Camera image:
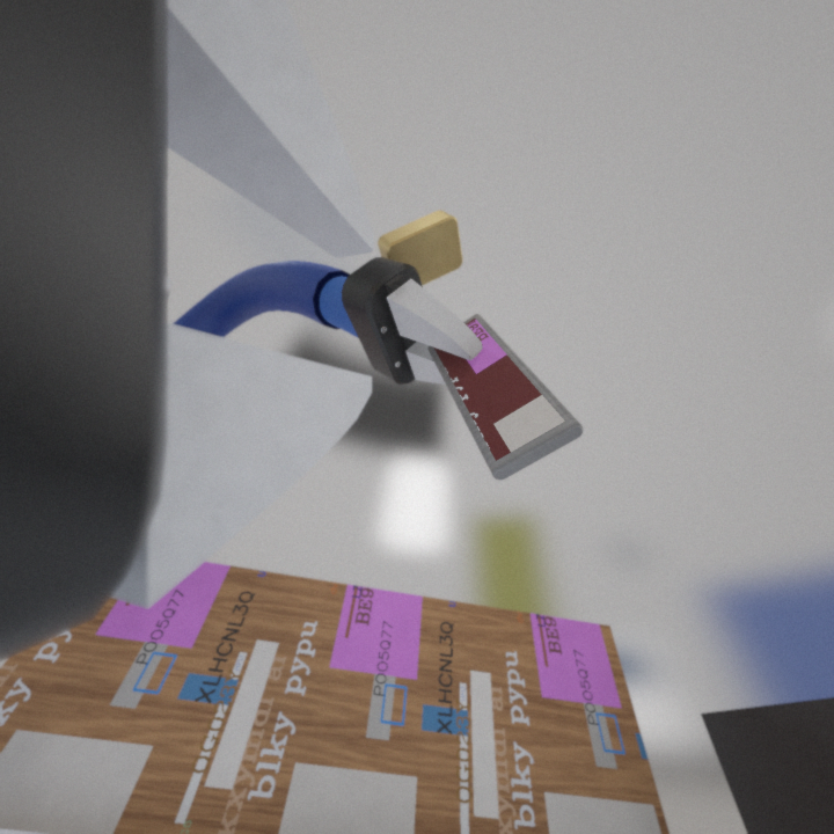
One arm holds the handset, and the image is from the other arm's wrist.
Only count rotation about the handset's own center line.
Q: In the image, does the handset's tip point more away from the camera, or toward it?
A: Toward

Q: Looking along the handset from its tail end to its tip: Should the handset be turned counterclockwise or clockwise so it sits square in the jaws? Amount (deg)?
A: Counterclockwise, 16°

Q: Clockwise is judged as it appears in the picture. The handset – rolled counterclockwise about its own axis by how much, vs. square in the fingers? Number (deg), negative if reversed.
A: +16

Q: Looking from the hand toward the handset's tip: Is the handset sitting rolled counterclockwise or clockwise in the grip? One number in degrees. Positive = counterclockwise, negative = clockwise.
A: -16

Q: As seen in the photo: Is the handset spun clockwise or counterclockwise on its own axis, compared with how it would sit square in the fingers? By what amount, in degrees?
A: Counterclockwise, 16°
